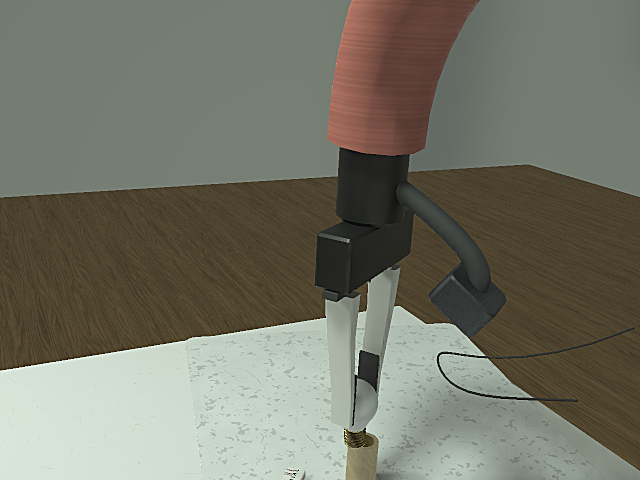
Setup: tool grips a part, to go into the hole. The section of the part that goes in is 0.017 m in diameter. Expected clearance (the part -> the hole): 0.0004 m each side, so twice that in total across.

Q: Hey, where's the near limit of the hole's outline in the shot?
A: (363, 446)
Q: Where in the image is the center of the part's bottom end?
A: (354, 441)
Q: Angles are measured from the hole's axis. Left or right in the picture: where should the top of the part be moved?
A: Right
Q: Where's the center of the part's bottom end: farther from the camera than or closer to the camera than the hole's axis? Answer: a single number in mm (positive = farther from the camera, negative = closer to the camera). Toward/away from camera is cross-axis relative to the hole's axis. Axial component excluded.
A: -19.1
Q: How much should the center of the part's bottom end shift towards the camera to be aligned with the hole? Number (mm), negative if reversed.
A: -19.1
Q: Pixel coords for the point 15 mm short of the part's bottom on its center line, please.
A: (354, 426)
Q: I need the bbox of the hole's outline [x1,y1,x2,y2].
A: [352, 434, 374, 447]
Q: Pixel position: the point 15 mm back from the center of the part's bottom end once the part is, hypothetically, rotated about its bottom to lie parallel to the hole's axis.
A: (356, 424)
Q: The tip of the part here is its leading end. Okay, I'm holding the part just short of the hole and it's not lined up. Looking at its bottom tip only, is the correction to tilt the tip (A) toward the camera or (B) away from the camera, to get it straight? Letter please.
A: A
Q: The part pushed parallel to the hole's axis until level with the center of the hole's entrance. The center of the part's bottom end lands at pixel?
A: (354, 453)
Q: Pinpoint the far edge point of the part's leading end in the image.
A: (355, 435)
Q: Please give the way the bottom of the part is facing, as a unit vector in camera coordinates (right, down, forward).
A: [0.02, 0.91, 0.42]
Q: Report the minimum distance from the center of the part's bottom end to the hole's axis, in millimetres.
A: 20.2
